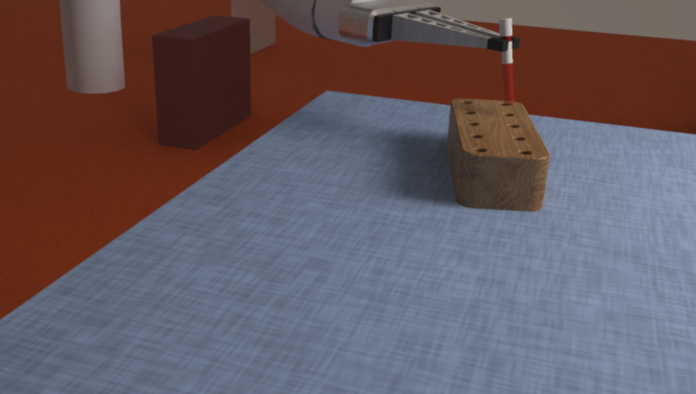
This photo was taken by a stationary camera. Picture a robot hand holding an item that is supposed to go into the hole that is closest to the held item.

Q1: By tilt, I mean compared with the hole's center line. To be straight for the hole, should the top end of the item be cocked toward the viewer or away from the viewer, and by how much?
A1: Toward the viewer, 6.2°
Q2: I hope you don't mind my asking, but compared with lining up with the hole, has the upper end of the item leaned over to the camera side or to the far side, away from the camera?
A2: Far side
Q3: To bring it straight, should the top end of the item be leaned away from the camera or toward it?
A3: Lean it 6.2 degrees toward the camera.
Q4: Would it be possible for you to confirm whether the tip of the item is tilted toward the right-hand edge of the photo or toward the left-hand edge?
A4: It is tilted toward the right-hand edge.
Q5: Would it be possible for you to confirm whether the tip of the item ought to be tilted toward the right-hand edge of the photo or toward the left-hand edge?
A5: It ought to be tilted toward the left-hand edge.
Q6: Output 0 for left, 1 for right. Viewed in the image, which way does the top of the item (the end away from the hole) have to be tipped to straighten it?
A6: 1
